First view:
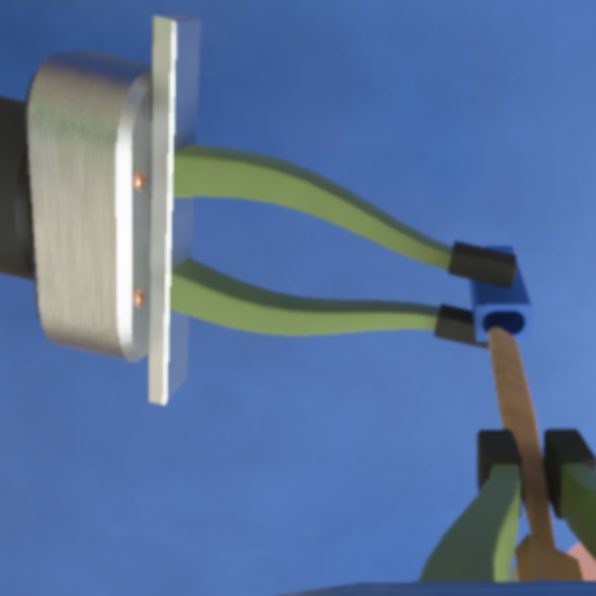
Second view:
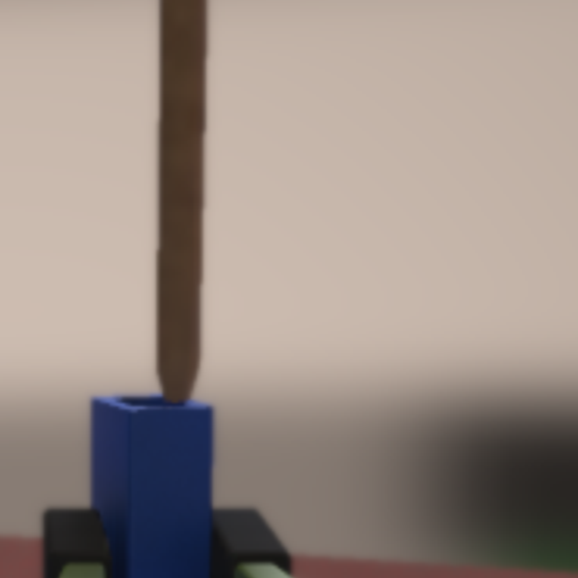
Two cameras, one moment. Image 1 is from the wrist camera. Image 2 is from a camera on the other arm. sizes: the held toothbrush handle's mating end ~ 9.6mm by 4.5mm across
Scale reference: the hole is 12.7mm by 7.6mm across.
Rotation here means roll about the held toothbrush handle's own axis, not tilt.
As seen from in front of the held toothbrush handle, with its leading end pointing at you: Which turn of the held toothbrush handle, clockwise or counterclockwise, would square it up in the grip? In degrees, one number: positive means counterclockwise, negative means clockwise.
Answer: -31.5
